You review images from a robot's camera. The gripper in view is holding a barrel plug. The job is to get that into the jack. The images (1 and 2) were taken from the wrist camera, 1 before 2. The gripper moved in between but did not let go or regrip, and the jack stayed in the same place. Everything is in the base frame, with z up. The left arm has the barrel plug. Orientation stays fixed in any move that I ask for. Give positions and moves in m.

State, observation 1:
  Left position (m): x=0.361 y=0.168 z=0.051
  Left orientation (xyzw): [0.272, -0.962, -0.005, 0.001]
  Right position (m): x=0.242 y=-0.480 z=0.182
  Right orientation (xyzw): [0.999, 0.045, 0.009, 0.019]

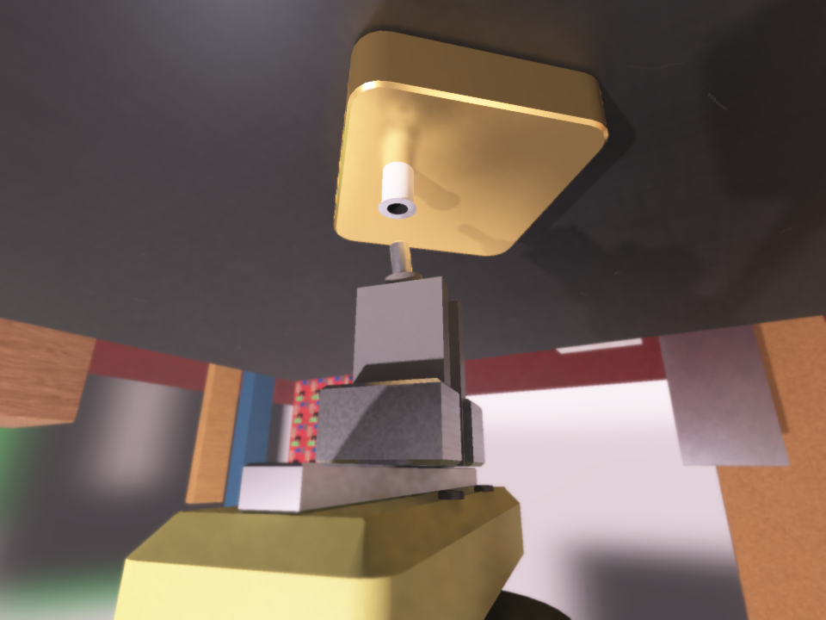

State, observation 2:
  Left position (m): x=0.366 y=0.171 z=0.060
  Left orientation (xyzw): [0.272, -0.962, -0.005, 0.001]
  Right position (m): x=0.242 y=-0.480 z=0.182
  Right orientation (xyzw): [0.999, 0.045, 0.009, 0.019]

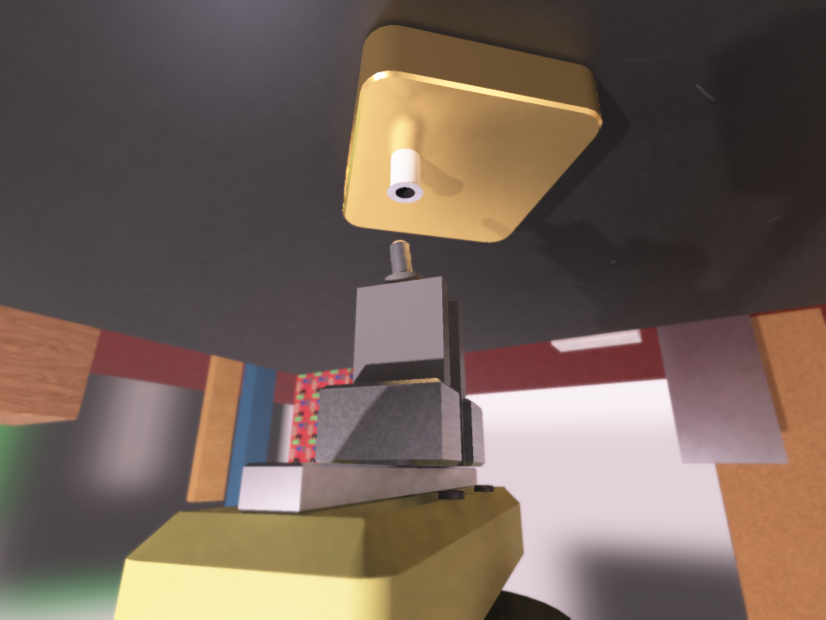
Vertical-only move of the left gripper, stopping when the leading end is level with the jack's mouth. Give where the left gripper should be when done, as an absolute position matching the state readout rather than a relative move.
x=0.366 y=0.171 z=0.045

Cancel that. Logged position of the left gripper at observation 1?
x=0.361 y=0.168 z=0.051

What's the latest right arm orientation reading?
[0.999, 0.045, 0.009, 0.019]
